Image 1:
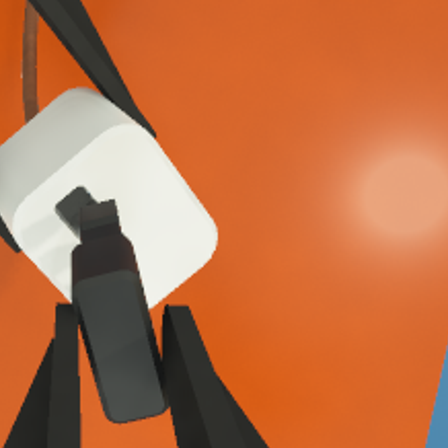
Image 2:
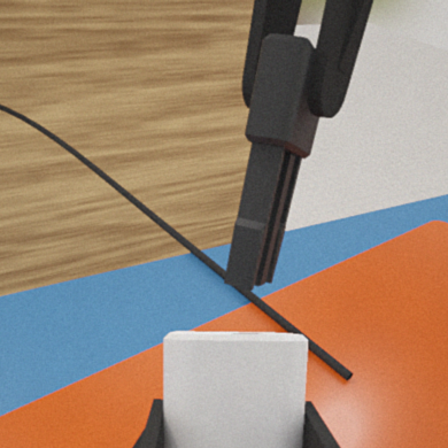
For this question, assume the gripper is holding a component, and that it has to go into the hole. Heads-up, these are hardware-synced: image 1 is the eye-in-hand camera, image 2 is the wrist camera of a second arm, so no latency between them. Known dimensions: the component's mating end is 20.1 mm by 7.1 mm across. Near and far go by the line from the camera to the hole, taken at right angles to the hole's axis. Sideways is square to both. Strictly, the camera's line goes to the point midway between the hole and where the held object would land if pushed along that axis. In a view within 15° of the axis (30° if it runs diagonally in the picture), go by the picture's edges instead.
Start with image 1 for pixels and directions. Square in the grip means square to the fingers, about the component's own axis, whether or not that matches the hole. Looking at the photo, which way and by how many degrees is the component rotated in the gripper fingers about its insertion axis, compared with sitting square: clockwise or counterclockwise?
counterclockwise, 16°
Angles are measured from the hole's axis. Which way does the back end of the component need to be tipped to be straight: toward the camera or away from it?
The back end needs to be tipped away from the camera.
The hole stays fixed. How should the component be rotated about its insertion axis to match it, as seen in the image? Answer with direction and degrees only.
counterclockwise 23 degrees
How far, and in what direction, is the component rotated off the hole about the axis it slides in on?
23 degrees clockwise
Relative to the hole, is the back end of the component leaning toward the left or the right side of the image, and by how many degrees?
Toward the left side, 10 degrees
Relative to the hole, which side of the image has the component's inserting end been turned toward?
Right
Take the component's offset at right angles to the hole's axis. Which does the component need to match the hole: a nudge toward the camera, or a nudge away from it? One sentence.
It needs a nudge away from the camera.
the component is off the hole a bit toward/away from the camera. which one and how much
toward, 2.6 mm
